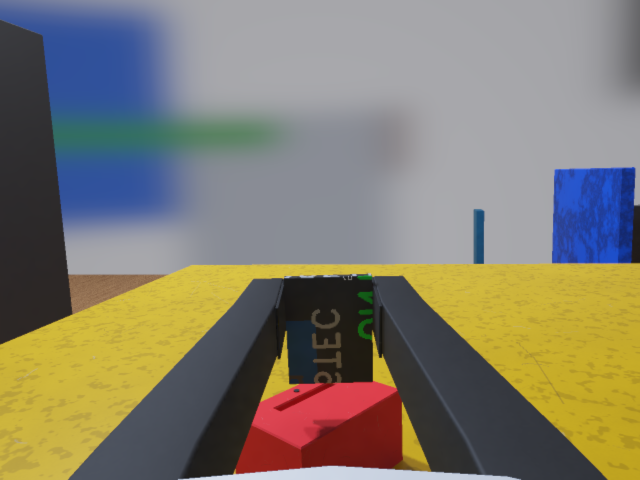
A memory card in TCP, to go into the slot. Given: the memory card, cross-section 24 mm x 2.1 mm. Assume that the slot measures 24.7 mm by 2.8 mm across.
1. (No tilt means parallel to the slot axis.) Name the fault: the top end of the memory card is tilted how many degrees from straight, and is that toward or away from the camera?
6 degrees toward the camera
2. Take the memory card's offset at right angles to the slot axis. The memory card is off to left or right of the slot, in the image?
Right
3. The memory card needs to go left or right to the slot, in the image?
Left
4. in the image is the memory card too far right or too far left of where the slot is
too far right
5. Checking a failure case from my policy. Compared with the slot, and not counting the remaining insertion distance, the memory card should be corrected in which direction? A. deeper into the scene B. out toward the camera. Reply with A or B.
A
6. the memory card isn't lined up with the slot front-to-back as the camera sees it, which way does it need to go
back, away from the camera
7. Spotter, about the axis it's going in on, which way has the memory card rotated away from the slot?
Clockwise
